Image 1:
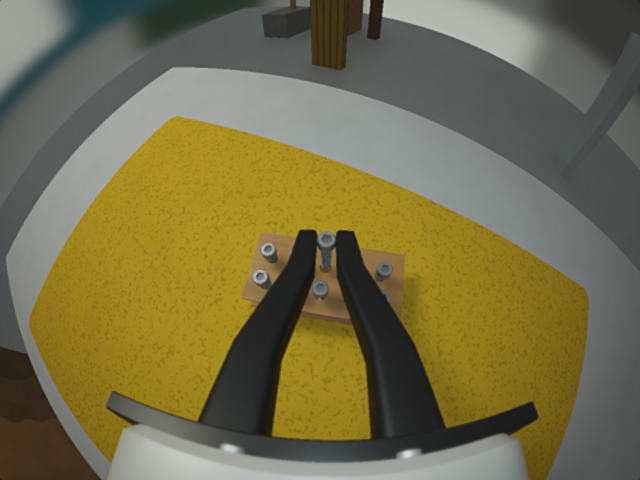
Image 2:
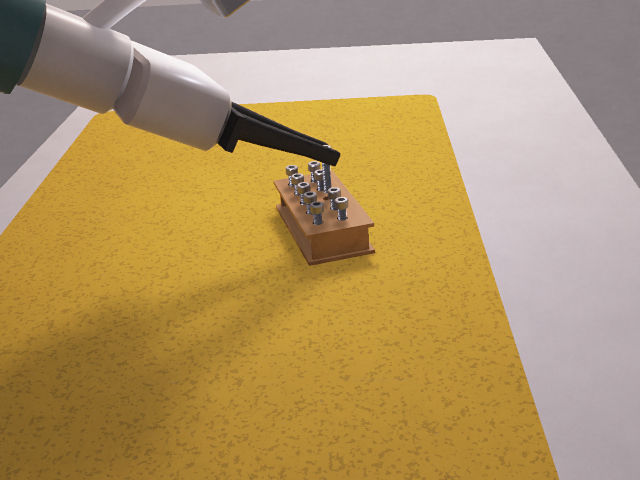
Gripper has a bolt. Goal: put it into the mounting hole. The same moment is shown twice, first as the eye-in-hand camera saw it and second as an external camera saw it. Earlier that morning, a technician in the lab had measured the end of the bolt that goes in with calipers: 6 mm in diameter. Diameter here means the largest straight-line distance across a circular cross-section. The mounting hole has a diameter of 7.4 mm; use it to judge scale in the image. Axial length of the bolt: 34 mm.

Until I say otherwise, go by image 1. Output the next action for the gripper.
It's lined up and straight, so push it straight in.
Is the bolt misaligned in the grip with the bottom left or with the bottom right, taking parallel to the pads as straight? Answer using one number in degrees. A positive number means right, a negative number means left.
0
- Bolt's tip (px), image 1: [325, 264]
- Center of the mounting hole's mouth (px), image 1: [325, 267]
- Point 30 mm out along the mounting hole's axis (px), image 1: [326, 247]
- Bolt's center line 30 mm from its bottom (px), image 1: [326, 242]
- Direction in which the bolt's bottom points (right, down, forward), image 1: [0.01, 0.45, 0.89]
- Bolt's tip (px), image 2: [327, 192]
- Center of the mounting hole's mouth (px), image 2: [328, 198]
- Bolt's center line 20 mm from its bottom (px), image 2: [326, 166]
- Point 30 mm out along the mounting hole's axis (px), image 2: [325, 159]
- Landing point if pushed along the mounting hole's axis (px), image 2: [328, 198]
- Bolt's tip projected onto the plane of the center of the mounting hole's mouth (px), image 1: [325, 267]
